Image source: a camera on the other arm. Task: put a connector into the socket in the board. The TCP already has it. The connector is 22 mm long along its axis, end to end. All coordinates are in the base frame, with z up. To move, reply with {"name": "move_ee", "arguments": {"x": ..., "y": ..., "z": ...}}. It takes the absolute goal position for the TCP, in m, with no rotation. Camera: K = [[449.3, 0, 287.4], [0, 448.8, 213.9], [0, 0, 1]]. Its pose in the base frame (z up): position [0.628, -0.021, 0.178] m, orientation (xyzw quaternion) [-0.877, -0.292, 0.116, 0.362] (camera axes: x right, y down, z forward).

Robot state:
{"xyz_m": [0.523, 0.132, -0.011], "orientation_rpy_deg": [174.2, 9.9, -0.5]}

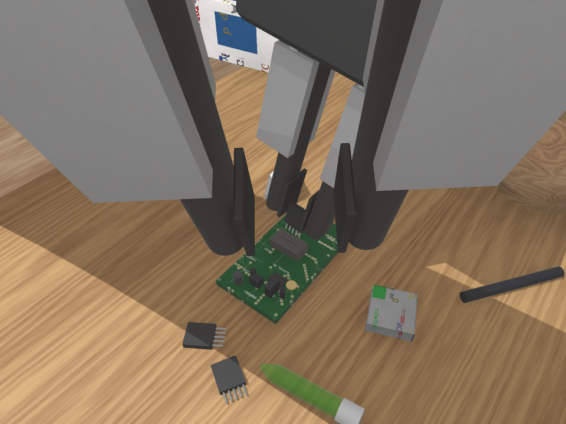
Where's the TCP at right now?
[0.523, 0.132, -0.011]
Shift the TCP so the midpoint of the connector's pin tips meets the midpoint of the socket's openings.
{"name": "move_ee", "arguments": {"x": 0.522, "y": 0.130, "z": -0.018}}
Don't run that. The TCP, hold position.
{"name": "move_ee", "arguments": {"x": 0.523, "y": 0.132, "z": -0.011}}
